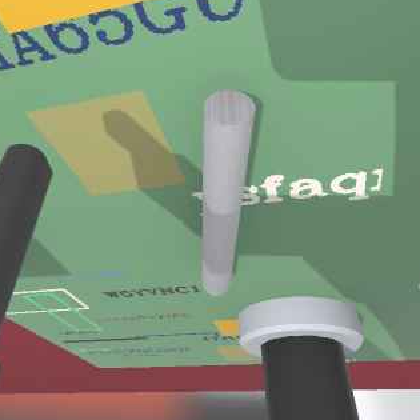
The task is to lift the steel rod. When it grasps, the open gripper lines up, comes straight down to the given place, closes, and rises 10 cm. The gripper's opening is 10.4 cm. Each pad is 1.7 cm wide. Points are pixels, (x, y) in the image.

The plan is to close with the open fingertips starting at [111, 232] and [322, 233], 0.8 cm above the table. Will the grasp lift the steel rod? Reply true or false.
true
